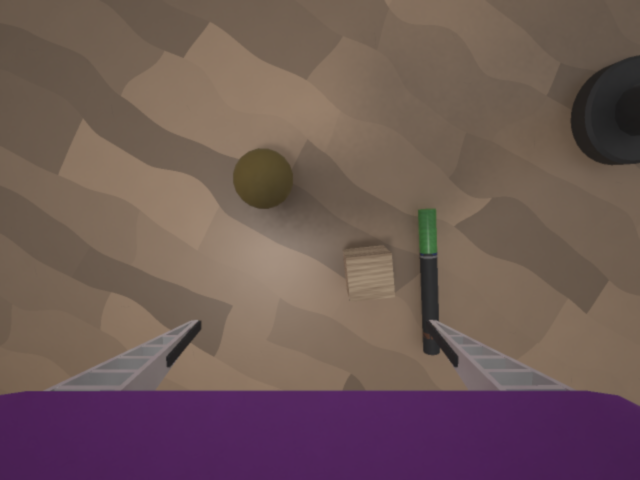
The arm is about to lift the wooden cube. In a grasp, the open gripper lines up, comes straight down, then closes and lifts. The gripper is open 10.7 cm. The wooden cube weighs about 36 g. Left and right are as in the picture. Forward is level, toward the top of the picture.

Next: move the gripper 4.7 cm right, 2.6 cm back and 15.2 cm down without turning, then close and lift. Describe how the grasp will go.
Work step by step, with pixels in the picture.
Open fingertips: [309, 286] and [425, 286]
Their height above the table: 1.8 cm
Way in: clear.
The fingers overlap it by 2.1 cm from their tips.
Width at the pads: 3.9 cm
Once gripped, the pads press on it about 5° from head-on.
Weight: about 36 g
Center of mass: [367, 272], 1.4 cm horizontally from the middle of where it's gripped
The pads can hold that.
Answer: It's held firmly, and lifts cleanly.

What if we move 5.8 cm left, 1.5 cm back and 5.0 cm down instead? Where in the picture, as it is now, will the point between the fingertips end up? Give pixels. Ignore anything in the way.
[222, 316]

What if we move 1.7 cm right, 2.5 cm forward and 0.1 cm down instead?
[349, 273]
